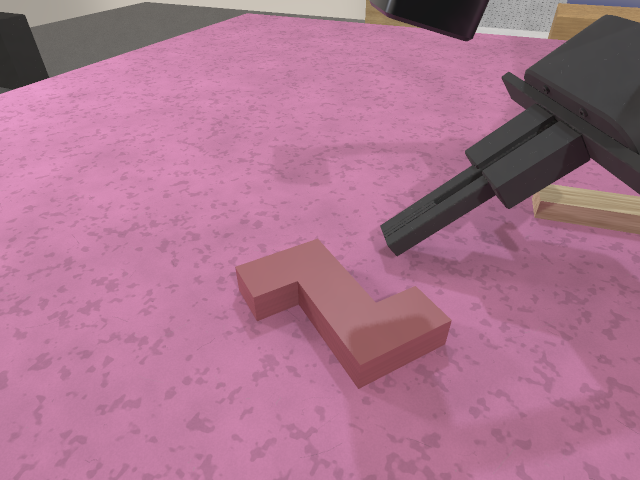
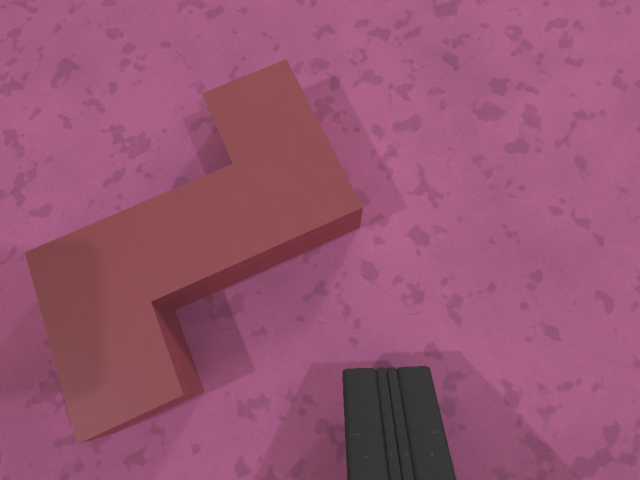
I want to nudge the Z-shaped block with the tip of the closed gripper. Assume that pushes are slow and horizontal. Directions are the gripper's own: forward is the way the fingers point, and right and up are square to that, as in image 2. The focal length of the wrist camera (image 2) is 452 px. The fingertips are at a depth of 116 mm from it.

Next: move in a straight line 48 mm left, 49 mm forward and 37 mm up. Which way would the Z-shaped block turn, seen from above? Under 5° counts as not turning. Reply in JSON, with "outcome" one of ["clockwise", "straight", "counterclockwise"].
{"outcome": "counterclockwise"}
